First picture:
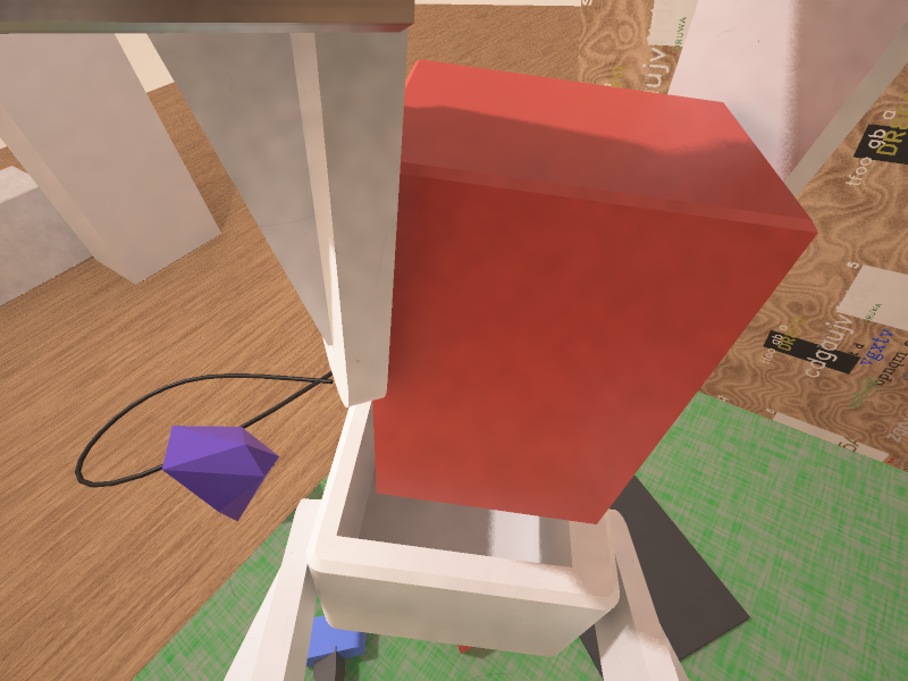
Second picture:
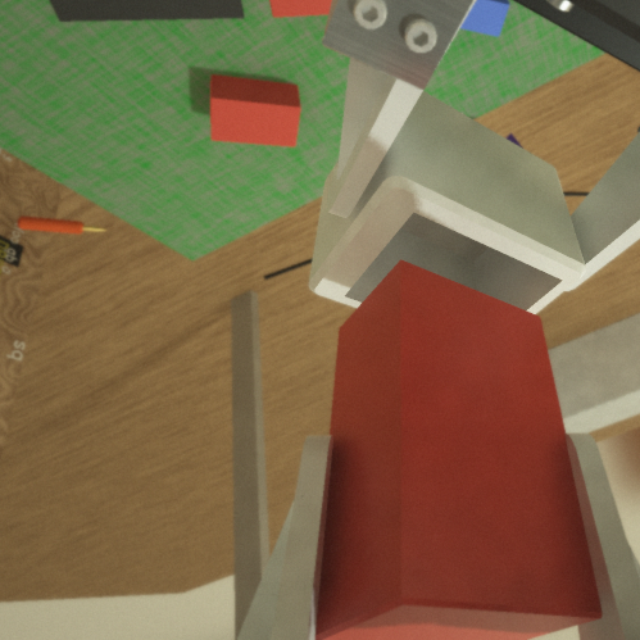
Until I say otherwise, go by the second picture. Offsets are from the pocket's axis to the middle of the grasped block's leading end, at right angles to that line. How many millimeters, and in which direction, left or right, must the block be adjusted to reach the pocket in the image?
3 mm, right

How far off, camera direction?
2 mm too close to the camera.

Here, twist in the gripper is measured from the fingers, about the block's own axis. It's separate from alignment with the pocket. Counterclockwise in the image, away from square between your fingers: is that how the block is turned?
No

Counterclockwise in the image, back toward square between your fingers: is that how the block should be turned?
Yes

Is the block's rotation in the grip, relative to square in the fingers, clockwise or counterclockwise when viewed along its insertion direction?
Clockwise
